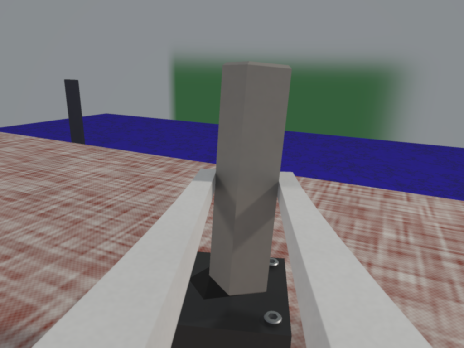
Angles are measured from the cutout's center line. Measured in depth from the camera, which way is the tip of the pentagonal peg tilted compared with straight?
Toward the camera
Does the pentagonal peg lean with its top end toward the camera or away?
away
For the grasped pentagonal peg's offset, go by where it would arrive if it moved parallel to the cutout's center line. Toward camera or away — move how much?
12.4 mm away from the camera.
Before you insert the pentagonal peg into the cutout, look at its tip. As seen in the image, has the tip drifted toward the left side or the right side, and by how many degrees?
The left side, 2.7 degrees
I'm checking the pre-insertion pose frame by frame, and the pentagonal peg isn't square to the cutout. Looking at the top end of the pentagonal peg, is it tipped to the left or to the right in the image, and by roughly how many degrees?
To the right, about 2.7°
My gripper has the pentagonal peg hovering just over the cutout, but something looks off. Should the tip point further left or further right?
Further right.
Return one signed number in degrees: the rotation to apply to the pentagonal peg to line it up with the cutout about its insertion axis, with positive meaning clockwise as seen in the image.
2.8
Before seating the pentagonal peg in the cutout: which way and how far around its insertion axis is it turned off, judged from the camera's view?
counterclockwise 2.8°
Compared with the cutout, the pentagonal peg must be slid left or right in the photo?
Left
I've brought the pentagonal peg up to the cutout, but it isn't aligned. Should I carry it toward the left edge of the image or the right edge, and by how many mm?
The left edge, 7.4 mm
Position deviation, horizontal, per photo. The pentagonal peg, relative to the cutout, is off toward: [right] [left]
Right
